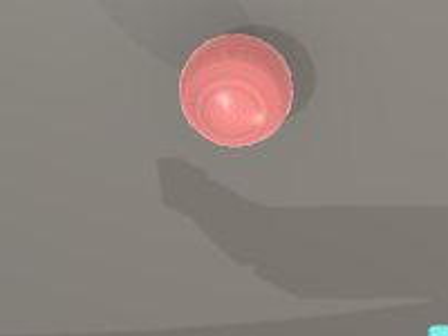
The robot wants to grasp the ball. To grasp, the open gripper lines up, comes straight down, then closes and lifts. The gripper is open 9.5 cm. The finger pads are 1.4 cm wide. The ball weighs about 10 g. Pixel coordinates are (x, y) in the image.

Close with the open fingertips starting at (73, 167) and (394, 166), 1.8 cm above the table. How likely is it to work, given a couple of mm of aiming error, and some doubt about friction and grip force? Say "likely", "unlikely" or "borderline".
unlikely
